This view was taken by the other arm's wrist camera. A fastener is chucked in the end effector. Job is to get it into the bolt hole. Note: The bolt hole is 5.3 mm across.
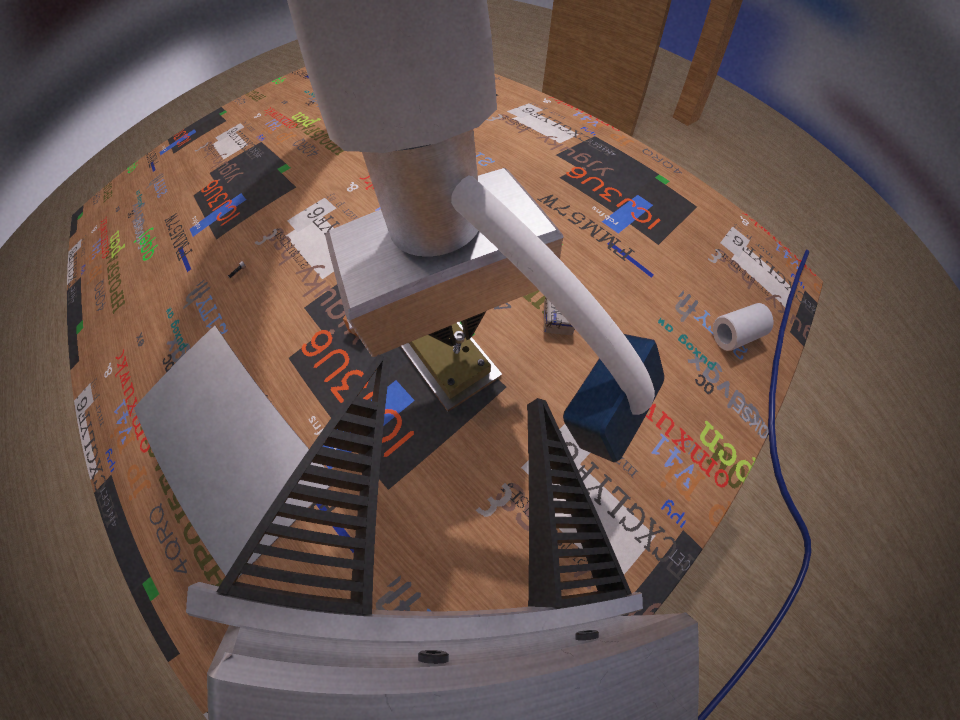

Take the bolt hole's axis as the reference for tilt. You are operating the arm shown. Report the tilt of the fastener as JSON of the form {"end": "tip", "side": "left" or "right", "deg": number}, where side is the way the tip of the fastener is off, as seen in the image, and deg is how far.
{"end": "tip", "side": "left", "deg": 7}
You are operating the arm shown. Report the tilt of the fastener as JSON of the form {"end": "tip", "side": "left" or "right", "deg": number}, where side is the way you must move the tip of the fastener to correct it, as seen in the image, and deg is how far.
{"end": "tip", "side": "right", "deg": 7}
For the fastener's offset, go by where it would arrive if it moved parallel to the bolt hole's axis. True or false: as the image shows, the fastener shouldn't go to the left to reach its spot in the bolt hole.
True
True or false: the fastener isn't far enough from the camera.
True
